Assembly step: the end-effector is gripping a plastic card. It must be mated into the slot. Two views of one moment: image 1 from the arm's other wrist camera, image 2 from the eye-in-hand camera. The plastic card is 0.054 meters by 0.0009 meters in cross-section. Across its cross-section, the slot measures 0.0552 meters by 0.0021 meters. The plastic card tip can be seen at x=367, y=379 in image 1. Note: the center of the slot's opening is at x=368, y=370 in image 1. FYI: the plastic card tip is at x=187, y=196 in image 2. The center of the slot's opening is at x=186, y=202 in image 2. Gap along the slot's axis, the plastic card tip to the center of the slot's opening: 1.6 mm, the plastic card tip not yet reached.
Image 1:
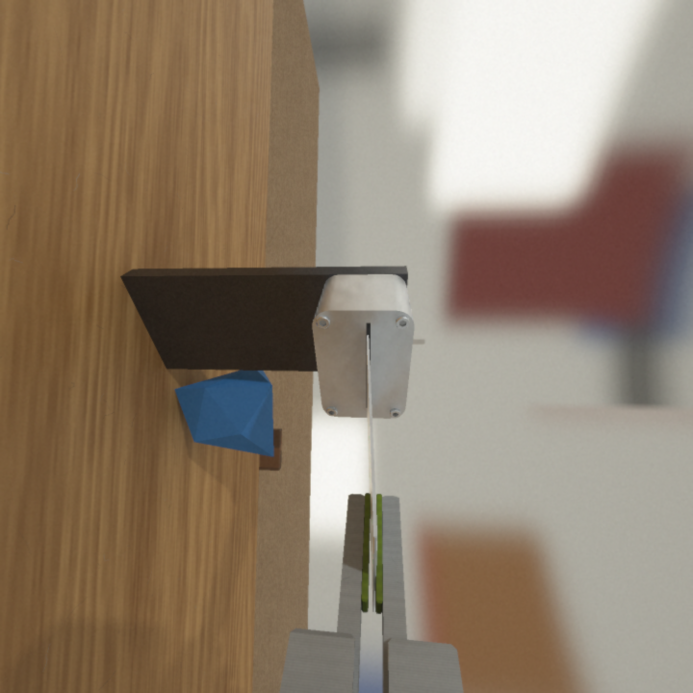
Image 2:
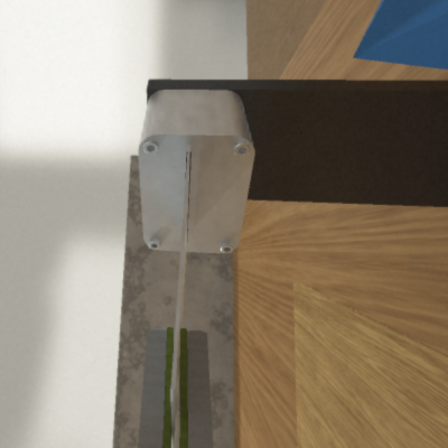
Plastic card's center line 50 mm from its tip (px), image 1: x=370, y=467
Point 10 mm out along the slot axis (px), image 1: x=367, y=383
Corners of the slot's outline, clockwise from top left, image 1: x=366, y=323, x=370, y=323, x=369, y=407, x=366, y=407
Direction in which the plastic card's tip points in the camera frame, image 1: [0.04, -0.58, 0.81]
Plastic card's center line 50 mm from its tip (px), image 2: x=181, y=300
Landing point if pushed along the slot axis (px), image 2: x=187, y=193
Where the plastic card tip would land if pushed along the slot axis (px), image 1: x=367, y=377

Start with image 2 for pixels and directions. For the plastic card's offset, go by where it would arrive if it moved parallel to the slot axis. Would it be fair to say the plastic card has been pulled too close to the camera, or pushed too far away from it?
pulled

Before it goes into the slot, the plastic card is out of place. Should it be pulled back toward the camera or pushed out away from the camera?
Pushed out

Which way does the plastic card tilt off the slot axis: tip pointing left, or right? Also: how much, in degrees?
Right, 2°

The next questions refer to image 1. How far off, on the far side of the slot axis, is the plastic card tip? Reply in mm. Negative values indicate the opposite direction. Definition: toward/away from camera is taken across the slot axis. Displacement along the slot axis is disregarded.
+5.2

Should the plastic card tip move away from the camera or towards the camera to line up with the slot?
Towards
